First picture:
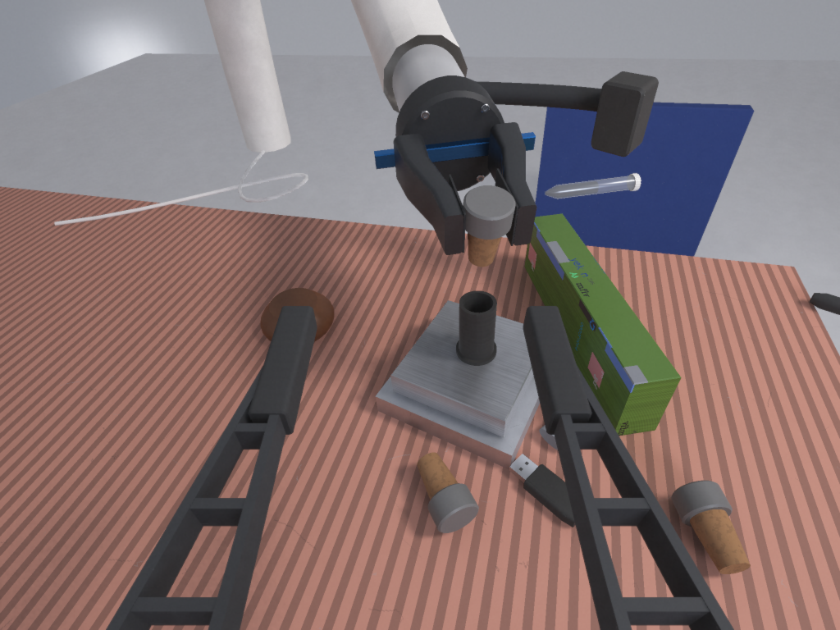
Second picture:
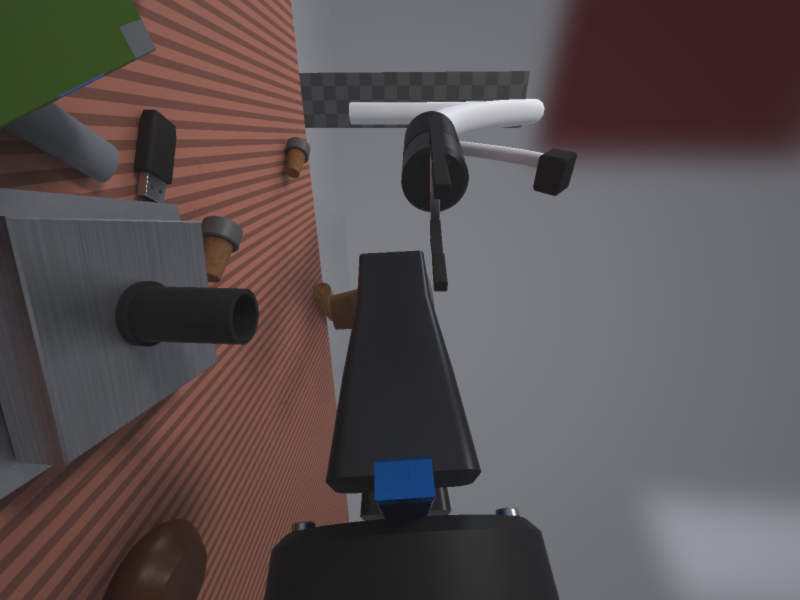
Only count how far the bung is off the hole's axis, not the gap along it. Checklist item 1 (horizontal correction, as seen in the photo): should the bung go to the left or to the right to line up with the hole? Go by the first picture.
Left

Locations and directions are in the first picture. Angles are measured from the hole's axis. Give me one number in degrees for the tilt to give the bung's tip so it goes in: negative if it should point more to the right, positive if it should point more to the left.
-4°

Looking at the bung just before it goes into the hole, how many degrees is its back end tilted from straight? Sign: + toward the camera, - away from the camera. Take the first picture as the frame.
+12°

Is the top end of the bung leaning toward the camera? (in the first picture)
Yes

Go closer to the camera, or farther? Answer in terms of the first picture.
Farther.
